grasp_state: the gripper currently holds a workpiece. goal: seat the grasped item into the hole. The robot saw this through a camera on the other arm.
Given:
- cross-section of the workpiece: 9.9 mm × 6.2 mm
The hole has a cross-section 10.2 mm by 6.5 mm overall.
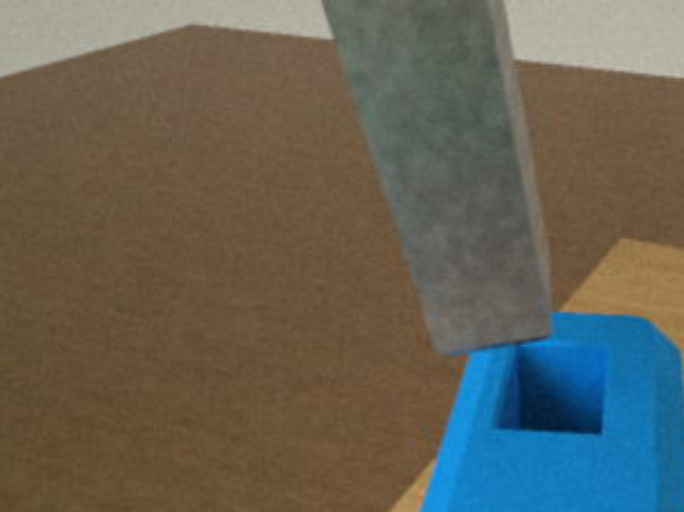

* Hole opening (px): (555, 382)
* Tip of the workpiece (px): (499, 308)
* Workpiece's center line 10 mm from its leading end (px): (452, 118)
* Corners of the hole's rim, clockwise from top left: (516, 340), (607, 344), (601, 431), (495, 425)
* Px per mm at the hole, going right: 15.1
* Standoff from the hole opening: 6 mm
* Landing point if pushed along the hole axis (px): (504, 399)
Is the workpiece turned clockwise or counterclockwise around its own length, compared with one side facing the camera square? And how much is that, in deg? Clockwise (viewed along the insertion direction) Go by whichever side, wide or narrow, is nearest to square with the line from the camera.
9° clockwise
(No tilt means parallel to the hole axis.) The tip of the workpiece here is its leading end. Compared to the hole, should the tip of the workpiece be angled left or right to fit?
Left.
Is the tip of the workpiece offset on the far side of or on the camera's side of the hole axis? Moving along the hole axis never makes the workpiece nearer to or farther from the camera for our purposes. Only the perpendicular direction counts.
Camera's side
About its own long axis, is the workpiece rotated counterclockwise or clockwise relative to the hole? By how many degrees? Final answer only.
6° counterclockwise
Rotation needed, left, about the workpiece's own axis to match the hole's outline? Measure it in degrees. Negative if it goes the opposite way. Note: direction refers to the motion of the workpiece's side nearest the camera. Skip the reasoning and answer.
+6
